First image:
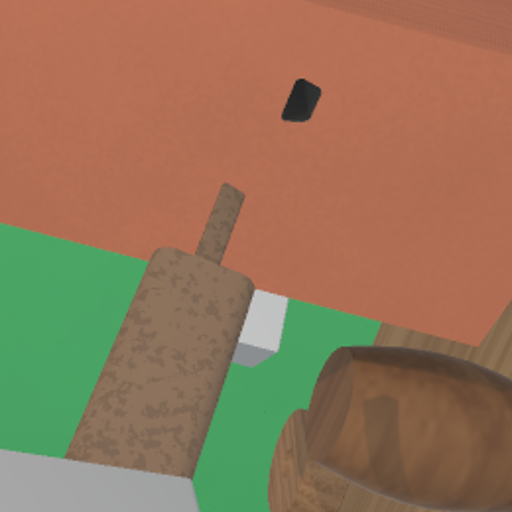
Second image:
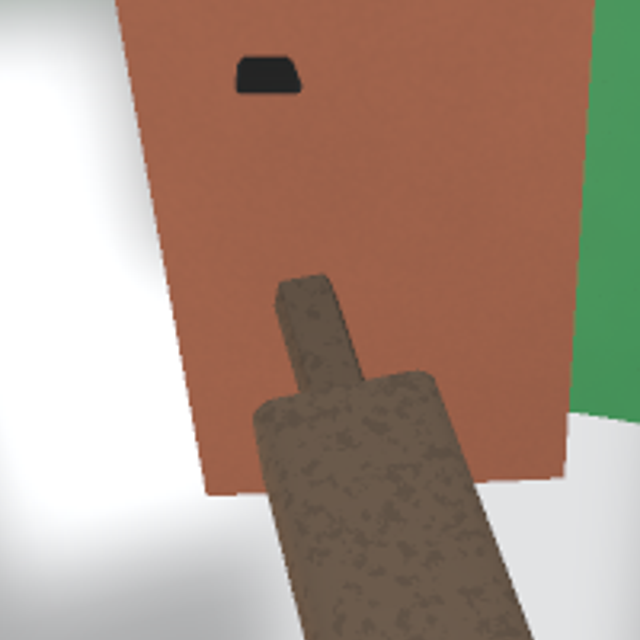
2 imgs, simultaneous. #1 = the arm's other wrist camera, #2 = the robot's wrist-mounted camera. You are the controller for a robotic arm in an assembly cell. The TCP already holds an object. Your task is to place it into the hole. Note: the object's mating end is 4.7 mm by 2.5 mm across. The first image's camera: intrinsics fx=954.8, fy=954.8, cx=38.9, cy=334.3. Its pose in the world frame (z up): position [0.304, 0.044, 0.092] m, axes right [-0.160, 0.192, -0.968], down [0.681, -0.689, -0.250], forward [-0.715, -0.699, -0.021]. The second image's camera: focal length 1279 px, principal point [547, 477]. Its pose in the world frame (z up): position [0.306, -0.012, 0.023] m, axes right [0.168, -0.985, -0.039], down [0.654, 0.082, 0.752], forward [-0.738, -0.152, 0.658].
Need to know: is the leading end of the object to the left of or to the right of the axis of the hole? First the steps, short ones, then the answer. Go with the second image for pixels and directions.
Leading end at [303, 289], hole at [267, 75]
Gap along the axis ≈ 20.4 mm
Pushed straight in, it lands at [308, 159]
Its miss has a component of 47.0 px right
Scale that way ≈ 12.16 px/mm
Offset = 47.0 / 12.16 = 3.9 mm
So: right

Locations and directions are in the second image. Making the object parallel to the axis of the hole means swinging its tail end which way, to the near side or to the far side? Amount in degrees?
9° to the near side

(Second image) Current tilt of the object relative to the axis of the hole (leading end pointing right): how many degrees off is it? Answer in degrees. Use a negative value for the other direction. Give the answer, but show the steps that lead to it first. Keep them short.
Leading end at [303, 289]
30 mm back along its center line: [407, 618]
If it were straight, that would be at [292, 576]
The difference has a component of 122.7 px right
At about 17.03 px/mm, that's 122.7 / 17.03 = 7.2 mm
Its tail end leans asin(7.2 / 30) = 14° that way, so its leading end points left
So: -14

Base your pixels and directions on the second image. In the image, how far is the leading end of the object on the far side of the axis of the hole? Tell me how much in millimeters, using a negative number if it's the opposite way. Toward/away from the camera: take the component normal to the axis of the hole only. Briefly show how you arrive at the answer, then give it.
The second image: leading end at [303, 289], hole at [267, 75]
The first image: leading end at [229, 201], hole at [302, 102]
Let g be the gap along the axis, d the offset away from the second image's camera, and s the offset to the right in the second image
s ≈ 3.9 mm
In the second image it looks 14.7 mm out along the axis: 0.41 g + 0.91 d - 0.04 s = 14.7
In the first image it looks 8.4 mm out along the axis: 0.46 g - 0.53 d + 0.72 s = 8.4
Solving: g = 20.4 mm, d = 7.1 mm
So: 7.1
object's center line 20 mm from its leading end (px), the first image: [172, 349]
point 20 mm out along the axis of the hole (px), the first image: [313, 196]
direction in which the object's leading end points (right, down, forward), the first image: [0.36, -0.73, 0.58]
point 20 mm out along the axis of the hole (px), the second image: [255, 195]
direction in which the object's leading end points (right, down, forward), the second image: [-0.32, -0.76, 0.57]
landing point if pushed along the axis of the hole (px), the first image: [229, 106]

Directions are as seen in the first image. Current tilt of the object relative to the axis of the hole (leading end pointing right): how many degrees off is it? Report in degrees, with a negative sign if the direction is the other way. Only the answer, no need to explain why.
15
